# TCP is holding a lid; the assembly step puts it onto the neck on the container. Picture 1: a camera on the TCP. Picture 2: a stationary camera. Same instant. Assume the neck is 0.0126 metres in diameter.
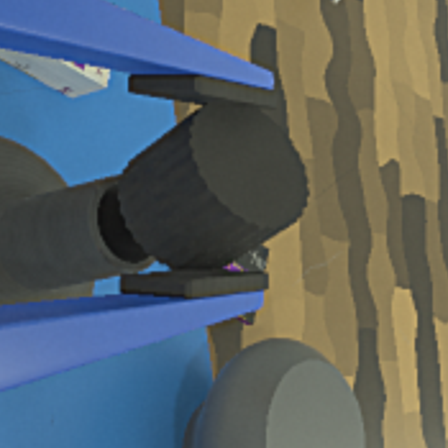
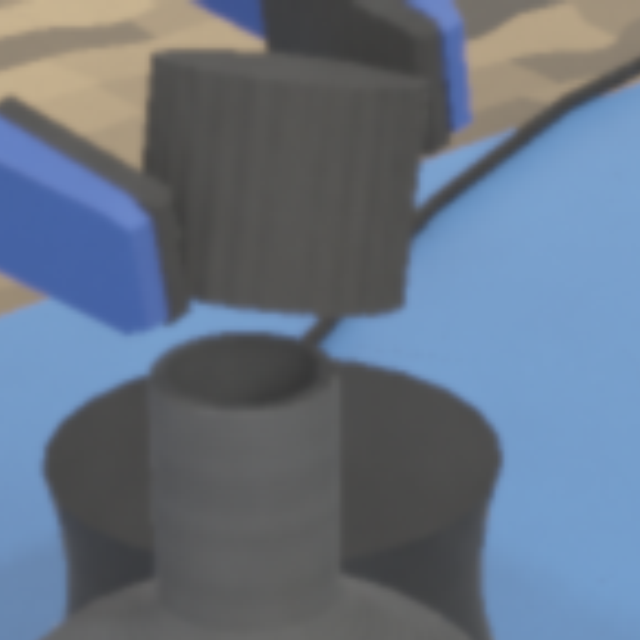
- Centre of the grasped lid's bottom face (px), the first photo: [180, 212]
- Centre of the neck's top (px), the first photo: [129, 222]
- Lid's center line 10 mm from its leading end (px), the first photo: [231, 177]
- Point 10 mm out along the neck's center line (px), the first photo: [191, 208]
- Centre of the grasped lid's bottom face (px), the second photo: [268, 291]
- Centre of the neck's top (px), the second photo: [243, 369]
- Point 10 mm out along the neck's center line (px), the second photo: [240, 225]
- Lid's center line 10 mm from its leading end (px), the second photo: [284, 131]
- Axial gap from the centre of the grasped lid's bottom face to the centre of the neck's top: 6 mm
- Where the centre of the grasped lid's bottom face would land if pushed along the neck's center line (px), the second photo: [269, 380]
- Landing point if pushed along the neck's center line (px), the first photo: [143, 221]
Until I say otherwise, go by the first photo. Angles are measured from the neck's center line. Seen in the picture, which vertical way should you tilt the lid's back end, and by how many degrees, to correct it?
Down, 16°
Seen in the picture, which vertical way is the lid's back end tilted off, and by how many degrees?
Up, 16°
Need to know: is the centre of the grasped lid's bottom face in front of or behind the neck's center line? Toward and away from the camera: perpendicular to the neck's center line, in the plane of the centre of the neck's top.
Behind
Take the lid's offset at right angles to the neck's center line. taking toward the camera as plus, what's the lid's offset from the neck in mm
-2 mm
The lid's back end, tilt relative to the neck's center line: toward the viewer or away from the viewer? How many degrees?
Toward, 5°
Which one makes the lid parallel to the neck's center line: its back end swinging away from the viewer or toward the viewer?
Away
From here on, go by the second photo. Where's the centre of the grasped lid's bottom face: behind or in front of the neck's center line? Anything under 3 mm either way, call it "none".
none
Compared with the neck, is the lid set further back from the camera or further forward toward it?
Further forward
